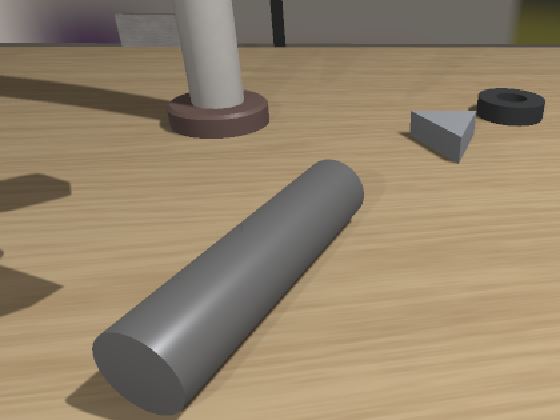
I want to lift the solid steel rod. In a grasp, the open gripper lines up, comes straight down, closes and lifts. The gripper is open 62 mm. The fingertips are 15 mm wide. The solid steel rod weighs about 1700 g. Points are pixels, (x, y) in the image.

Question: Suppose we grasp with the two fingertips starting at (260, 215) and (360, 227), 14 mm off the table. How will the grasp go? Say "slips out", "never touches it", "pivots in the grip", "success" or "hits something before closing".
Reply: pivots in the grip
